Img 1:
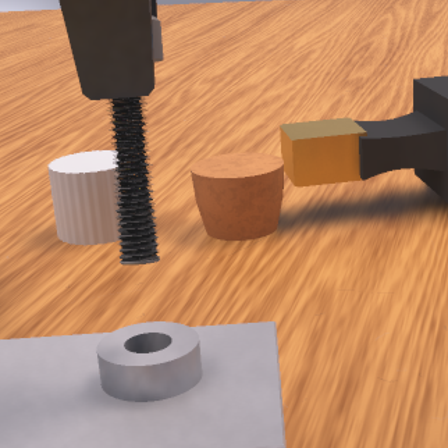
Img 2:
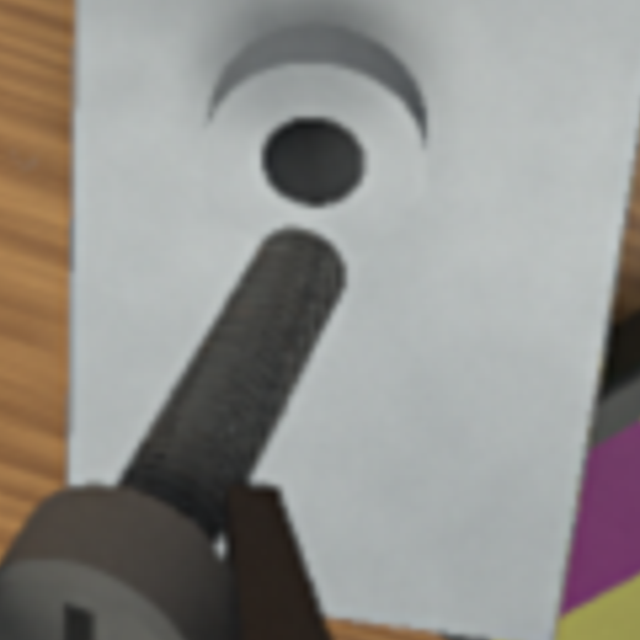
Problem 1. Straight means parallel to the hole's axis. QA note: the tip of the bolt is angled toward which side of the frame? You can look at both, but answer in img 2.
Right
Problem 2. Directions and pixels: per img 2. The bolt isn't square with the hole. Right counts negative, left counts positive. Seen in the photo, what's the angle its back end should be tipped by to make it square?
-13°
